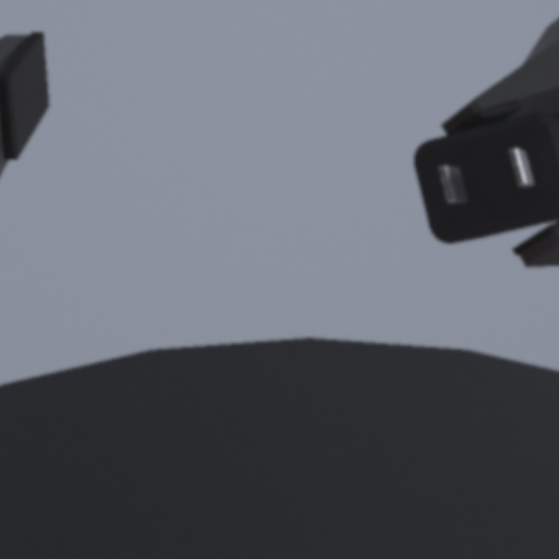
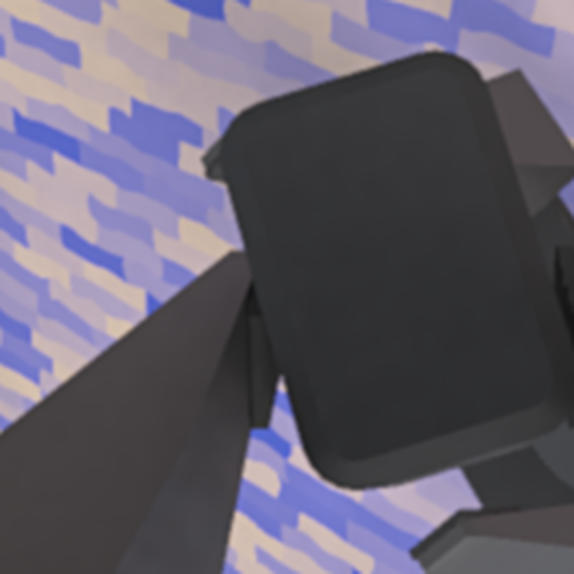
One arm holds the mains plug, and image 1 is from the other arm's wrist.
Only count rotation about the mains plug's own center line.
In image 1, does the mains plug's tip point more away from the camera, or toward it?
Toward

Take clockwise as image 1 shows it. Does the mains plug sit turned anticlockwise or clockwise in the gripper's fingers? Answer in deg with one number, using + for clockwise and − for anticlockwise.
17

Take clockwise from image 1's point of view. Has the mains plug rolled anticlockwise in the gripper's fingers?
No
